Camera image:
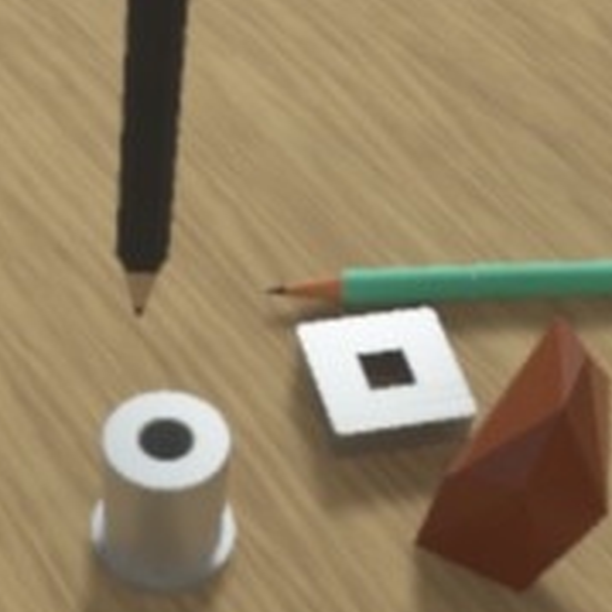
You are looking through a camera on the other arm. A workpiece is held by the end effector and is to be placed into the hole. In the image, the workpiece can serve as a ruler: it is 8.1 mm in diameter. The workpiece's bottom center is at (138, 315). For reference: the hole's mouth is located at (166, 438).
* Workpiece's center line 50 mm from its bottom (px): (154, 57)
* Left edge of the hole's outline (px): (138, 438)
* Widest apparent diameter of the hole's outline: 54 px
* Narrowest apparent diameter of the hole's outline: 41 px
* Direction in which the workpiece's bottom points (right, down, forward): [-0.02, 0.57, 0.82]
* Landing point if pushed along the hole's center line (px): (136, 445)
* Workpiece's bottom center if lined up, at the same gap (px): (170, 308)
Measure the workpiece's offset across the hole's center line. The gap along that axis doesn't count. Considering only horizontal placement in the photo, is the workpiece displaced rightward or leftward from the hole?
It's displaced leftward.
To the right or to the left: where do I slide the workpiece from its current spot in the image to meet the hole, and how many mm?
To the right, 5 mm
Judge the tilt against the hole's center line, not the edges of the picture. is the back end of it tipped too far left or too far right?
right
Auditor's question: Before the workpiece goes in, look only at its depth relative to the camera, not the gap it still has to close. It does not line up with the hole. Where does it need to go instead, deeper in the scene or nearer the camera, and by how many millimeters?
Deeper in the scene, 2 mm
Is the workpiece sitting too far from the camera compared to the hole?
No
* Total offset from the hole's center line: 5 mm
